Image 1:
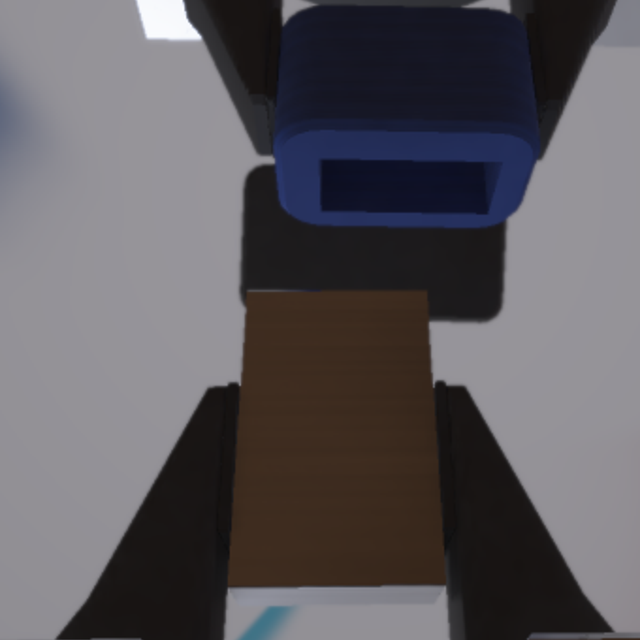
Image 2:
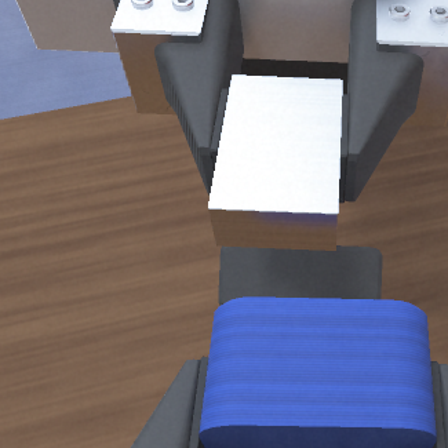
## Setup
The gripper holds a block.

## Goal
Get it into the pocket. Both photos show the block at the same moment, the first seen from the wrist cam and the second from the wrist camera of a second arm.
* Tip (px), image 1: (337, 311)
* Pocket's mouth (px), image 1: (407, 187)
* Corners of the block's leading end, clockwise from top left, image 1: (246, 290), (427, 289), (419, 330), (254, 330)
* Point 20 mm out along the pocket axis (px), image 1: (411, 332)
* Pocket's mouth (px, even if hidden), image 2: (324, 326)
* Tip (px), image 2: (274, 230)
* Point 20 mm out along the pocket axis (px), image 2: (326, 223)
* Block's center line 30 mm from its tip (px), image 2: (287, 105)
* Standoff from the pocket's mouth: 16 mm
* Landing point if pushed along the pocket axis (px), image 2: (268, 315)
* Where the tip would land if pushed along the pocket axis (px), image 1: (339, 201)

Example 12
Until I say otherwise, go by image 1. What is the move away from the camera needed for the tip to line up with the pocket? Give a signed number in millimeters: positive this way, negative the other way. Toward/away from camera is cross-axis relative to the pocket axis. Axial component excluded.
-3

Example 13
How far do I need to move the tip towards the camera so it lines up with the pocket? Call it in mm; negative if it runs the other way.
3

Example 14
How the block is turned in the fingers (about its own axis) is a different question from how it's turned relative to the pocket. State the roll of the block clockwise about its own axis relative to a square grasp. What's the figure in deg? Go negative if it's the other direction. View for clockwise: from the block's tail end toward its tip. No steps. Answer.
0

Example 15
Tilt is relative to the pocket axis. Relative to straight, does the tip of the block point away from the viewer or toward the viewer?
away

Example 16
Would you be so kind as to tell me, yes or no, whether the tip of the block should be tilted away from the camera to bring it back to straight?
No

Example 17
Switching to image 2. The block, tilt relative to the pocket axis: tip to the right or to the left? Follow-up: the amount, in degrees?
Left, 1°

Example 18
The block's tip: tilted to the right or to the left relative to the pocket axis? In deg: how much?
Left, 1°
